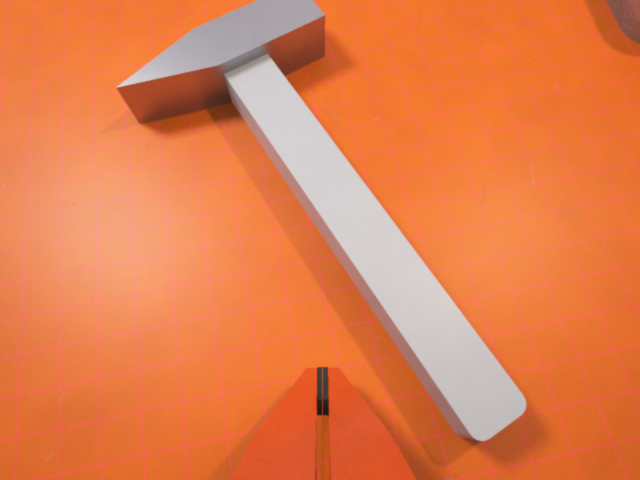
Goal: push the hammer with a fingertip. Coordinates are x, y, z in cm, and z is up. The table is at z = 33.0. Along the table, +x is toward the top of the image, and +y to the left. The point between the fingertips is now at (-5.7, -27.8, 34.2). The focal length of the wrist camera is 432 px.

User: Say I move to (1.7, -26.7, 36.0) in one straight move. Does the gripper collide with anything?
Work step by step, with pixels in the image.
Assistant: Path of the gripper's tip: (322, 374) to (296, 192)
Height above the table: 1.2 cm to 3.0 cm
Nothing is in the way.
Answer: No.
